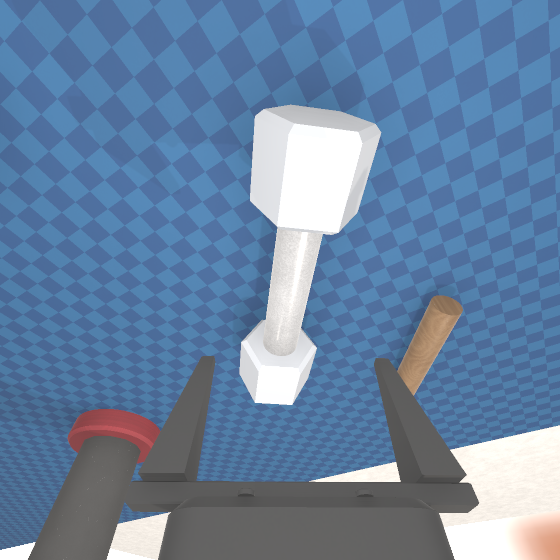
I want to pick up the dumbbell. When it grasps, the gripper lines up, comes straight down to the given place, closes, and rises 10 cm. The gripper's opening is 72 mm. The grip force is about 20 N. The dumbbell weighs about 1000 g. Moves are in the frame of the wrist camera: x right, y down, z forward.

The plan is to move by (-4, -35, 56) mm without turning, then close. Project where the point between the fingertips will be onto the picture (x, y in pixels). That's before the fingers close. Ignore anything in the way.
(284, 281)

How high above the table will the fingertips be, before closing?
14 mm

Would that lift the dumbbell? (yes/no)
yes

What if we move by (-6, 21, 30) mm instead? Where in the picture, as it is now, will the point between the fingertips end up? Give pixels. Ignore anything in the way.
(282, 383)

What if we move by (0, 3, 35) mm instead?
(292, 348)

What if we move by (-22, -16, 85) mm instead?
(259, 306)

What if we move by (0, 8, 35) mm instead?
(292, 357)
